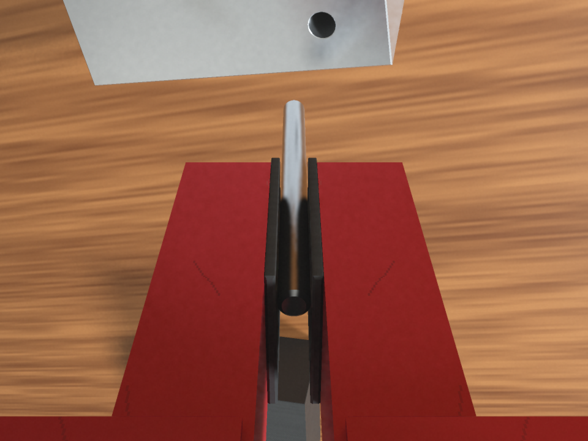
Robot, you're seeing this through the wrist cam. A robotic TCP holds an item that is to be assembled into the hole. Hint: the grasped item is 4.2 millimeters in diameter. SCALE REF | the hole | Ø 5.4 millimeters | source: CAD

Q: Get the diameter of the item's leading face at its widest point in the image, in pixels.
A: 15

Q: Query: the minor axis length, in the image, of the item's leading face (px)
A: 14

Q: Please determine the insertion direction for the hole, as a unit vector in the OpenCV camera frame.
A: [0.19, -0.62, 0.76]

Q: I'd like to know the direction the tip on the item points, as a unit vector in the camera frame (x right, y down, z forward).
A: [0.00, -0.53, 0.85]

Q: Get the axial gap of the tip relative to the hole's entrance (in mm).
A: 11.9

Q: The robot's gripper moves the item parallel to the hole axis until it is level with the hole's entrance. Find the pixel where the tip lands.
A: (304, 80)

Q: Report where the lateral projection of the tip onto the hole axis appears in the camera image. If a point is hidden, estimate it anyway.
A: (311, 51)

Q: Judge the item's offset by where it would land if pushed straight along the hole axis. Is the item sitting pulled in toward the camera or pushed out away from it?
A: Pushed out away from the camera, 12.9 mm.

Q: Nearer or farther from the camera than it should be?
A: farther

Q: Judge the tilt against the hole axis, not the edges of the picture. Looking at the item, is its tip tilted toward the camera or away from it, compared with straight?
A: away
